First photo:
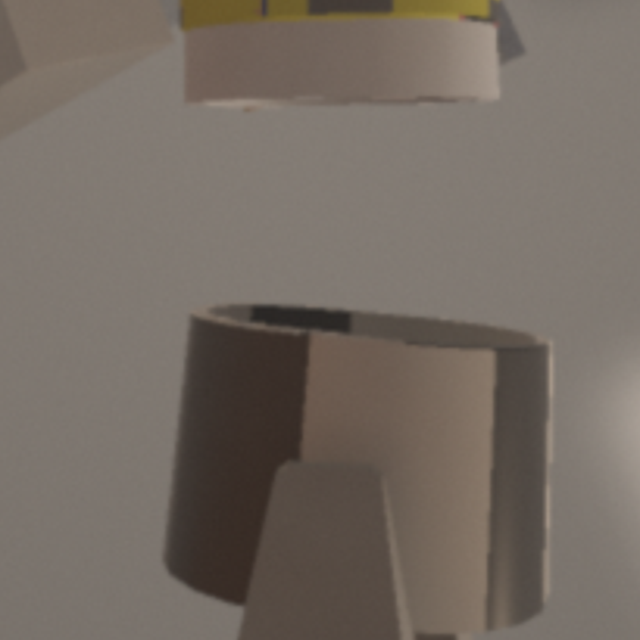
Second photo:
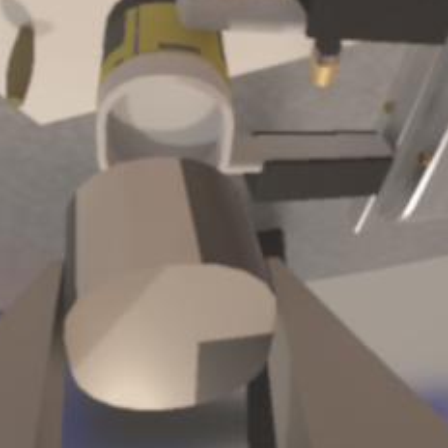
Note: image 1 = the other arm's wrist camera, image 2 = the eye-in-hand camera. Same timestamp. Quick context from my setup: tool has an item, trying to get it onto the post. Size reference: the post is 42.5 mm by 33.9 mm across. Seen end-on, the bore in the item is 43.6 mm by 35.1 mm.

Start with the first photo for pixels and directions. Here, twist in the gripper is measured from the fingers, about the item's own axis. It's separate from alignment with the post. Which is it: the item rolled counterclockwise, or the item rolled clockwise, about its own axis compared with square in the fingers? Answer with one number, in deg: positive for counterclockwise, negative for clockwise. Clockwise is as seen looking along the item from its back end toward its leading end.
0.7
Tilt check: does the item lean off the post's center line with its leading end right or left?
right
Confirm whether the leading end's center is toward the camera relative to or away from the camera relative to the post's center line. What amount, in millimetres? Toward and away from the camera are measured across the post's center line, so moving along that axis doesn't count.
away, 2.0 mm
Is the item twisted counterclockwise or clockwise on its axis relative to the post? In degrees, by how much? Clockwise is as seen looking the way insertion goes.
counterclockwise, 1.8 deg
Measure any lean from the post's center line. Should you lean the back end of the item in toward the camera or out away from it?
away
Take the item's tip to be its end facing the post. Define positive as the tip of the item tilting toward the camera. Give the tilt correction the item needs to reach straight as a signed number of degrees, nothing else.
4.6
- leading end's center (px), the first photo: [370, 322]
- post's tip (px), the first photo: [342, 101]
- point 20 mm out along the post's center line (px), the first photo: [344, 253]
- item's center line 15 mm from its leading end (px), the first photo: [362, 445]
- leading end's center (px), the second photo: [156, 241]
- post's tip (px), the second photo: [164, 143]
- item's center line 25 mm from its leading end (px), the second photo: [169, 331]
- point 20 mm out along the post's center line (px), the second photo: [166, 201]
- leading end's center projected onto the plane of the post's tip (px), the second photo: [154, 152]
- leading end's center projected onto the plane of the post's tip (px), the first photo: [366, 102]
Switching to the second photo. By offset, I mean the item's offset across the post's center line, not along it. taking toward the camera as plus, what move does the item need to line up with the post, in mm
+3.0 mm
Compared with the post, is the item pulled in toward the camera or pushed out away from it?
Pushed out
